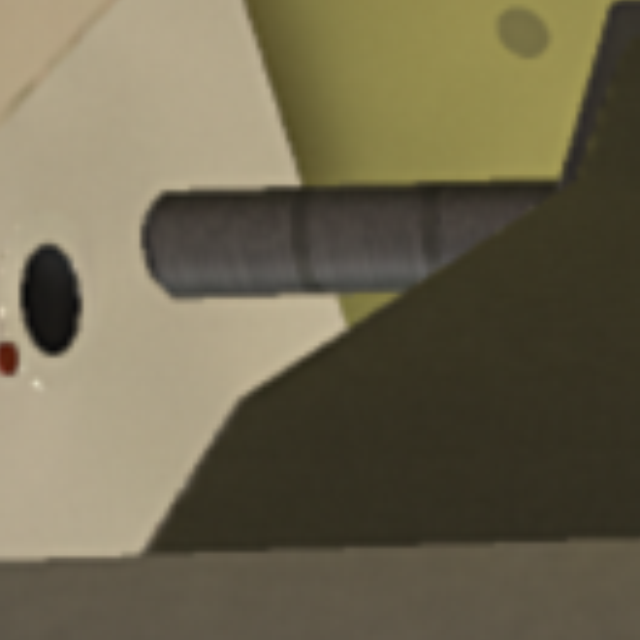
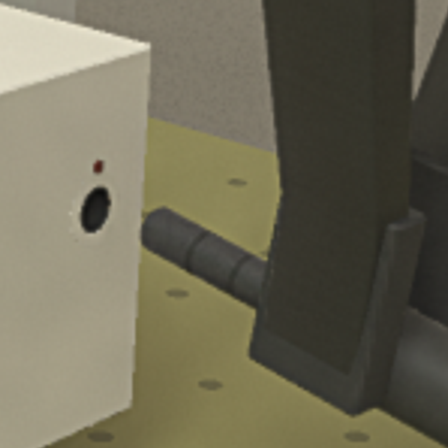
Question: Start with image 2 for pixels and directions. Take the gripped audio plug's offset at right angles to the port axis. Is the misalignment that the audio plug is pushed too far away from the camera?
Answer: Yes
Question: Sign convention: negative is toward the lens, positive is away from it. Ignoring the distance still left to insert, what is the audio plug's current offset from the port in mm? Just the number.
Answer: 3.3
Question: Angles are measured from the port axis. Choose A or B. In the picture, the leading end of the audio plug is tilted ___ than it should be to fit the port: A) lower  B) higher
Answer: B
